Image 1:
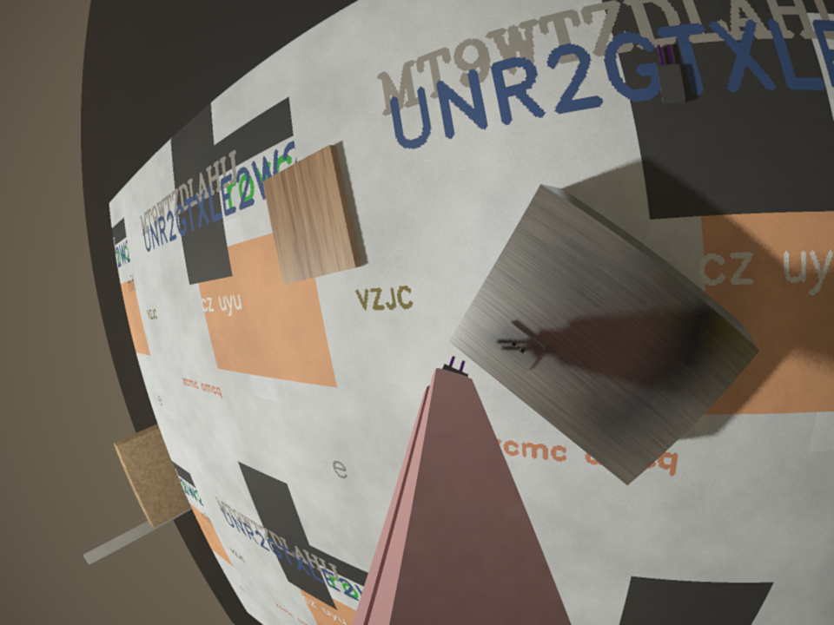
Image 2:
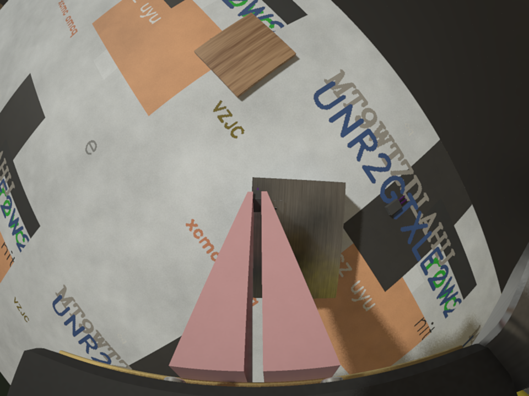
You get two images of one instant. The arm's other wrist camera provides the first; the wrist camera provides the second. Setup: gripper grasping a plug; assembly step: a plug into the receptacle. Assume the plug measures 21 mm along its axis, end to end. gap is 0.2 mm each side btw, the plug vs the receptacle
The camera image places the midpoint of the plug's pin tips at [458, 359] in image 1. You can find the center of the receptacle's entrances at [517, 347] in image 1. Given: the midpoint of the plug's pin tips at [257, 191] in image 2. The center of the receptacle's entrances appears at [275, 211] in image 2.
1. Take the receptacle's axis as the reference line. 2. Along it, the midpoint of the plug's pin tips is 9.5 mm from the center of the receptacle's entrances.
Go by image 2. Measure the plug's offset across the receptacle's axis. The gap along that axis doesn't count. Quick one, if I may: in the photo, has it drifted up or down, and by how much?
Up, 13 mm

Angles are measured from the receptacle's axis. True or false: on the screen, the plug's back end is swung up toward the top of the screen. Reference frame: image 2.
False
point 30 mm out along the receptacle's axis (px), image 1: [479, 383]
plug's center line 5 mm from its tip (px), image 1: [455, 368]
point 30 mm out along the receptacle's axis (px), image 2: [279, 216]
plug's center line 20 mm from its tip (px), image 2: [257, 204]
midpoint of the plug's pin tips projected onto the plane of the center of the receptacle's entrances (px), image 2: [257, 191]
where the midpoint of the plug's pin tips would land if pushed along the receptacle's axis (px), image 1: [471, 350]

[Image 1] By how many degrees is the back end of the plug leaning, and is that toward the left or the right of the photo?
18°, toward the right.

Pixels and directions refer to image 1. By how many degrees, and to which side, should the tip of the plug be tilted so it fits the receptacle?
18° to the right

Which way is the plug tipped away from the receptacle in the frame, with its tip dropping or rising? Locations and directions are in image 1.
rising

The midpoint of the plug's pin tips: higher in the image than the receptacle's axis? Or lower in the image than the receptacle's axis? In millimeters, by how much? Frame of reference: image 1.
lower, 4 mm

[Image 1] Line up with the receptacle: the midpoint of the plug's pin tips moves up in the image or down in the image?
up
